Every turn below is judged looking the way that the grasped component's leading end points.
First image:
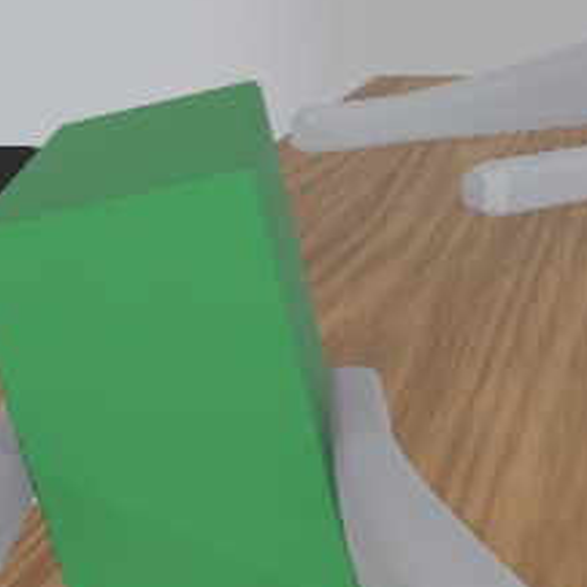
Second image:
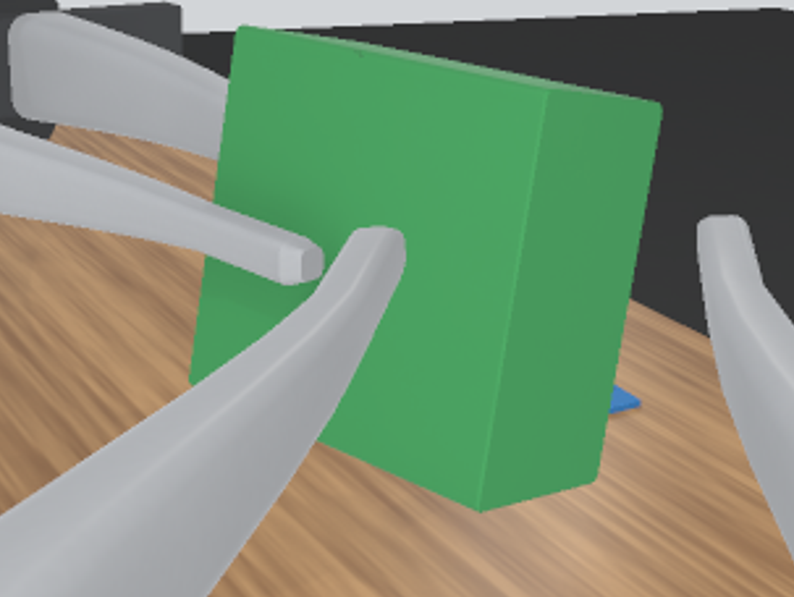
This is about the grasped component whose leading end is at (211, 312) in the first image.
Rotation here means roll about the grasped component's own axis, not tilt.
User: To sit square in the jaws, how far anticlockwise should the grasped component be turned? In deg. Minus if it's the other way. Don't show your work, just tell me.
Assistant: -11.3
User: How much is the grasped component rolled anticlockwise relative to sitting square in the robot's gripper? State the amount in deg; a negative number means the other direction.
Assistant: 11.3
